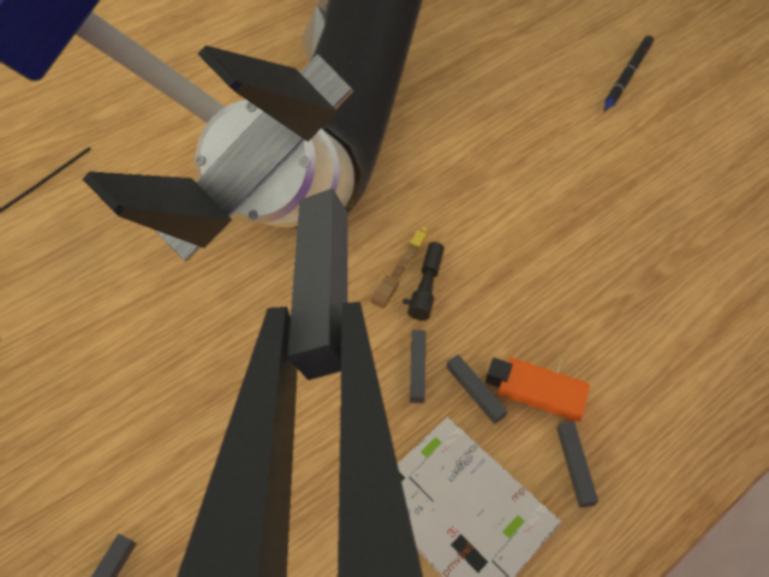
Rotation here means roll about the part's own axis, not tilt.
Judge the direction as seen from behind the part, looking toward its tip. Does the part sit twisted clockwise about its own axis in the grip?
no

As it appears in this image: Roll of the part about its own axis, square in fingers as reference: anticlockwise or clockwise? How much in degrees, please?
19° anticlockwise

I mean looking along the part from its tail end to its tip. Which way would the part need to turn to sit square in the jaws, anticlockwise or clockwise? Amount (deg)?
19° clockwise
